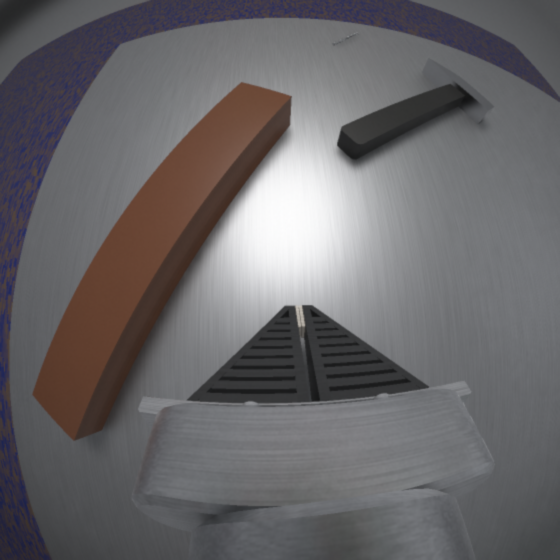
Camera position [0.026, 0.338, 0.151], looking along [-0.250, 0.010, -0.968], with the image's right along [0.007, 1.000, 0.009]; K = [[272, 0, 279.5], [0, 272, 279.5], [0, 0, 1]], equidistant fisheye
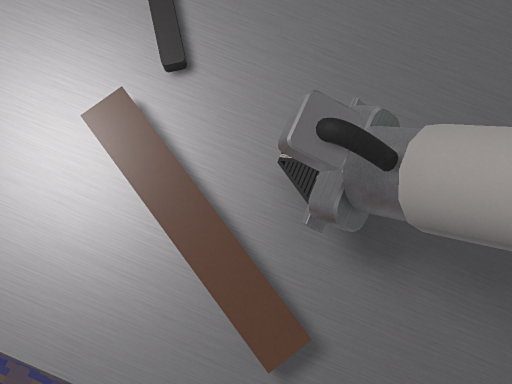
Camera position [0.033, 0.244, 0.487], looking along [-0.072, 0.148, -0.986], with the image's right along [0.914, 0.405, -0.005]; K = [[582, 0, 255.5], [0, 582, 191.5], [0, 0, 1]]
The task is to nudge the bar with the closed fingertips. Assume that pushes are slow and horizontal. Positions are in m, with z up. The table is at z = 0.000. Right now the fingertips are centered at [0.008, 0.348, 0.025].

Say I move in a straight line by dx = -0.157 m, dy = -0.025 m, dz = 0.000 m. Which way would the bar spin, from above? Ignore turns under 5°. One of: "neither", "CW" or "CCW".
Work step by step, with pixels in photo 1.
The push goes from [298, 311] to [256, 91].
In photo 1, it goes mostly up.
The center of mass is at [157, 237]. Projected to the push's height, it's at [150, 229].
The push's line passes right of the center of mass.
Pushing up, right of the center of mass, turns it counterclockwise.
Answer: CCW

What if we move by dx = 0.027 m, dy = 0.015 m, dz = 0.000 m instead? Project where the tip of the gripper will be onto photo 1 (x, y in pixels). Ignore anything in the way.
[332, 368]

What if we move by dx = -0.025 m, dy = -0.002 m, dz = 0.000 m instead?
[293, 260]

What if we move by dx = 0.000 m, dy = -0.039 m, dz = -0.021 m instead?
[224, 316]

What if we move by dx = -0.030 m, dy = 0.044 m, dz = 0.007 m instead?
[385, 245]

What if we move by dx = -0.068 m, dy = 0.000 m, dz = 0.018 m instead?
[296, 166]
